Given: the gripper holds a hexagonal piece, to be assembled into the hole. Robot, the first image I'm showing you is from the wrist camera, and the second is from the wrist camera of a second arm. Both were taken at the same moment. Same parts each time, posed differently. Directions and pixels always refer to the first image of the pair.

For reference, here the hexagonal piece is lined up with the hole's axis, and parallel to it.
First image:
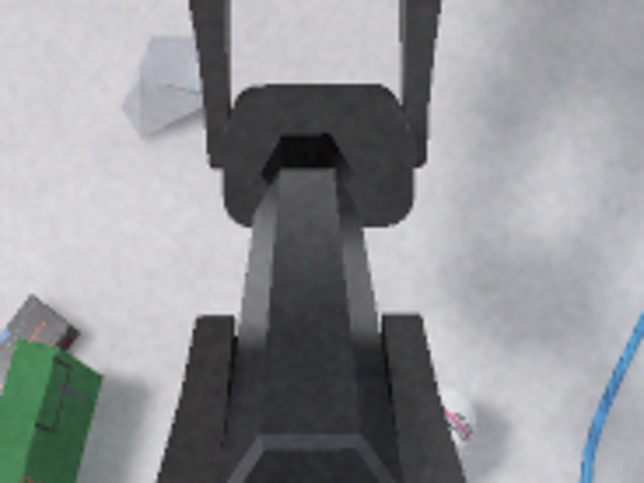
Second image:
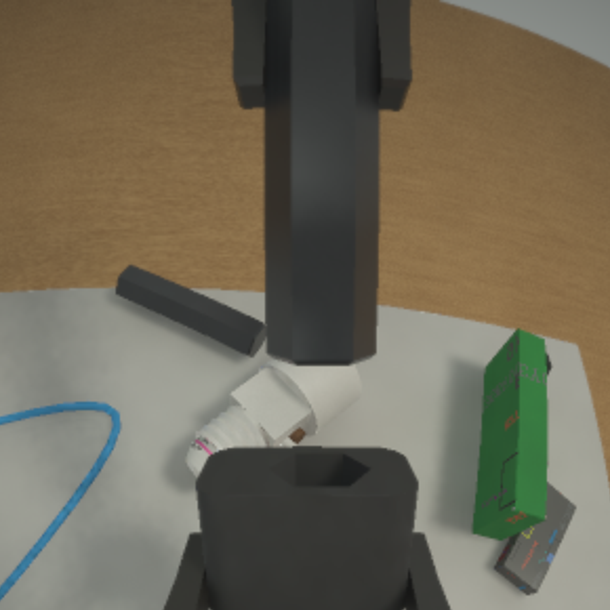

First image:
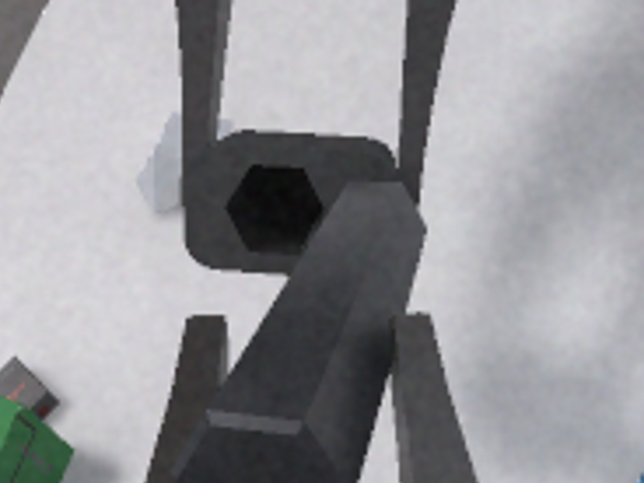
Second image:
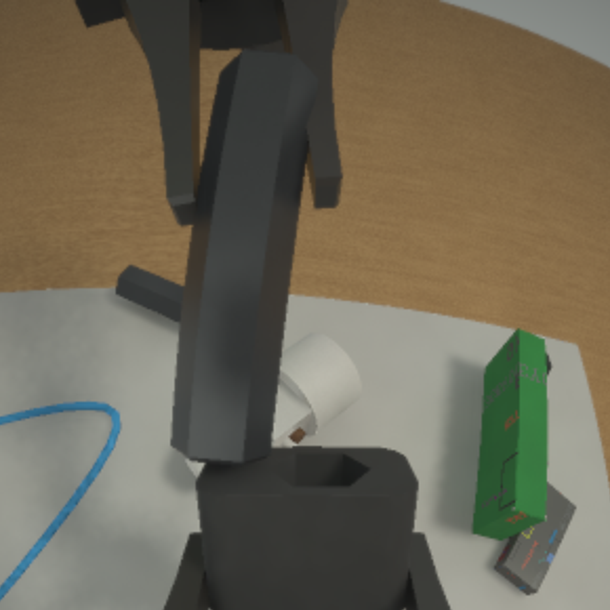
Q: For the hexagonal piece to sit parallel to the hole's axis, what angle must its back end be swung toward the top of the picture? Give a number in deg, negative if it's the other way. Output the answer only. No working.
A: +8
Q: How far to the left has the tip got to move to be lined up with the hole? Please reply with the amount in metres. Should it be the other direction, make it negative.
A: +0.0212
